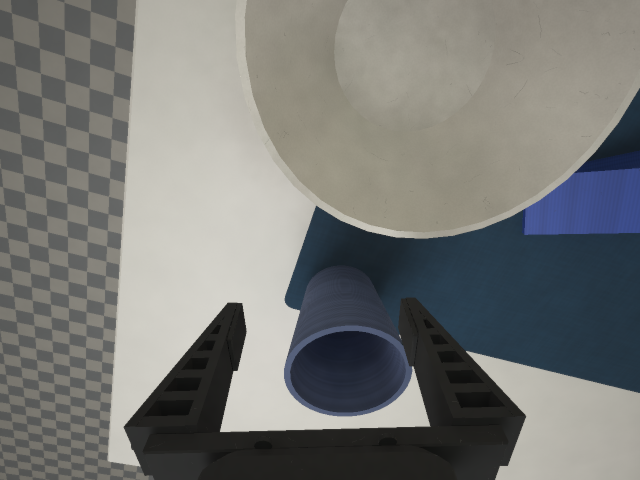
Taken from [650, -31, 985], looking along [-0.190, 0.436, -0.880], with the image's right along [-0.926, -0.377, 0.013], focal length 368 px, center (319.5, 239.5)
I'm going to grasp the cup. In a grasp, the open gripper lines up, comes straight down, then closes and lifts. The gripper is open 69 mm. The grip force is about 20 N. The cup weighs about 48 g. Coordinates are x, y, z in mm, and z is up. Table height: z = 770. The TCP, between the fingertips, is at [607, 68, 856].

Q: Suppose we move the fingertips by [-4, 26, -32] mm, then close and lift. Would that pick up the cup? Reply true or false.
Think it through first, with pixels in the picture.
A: Open fingertips: [248, 315] and [372, 312]
Their height above the table: 54 mm
Way in: a finger hits the cup at [381, 331].
Answer: false
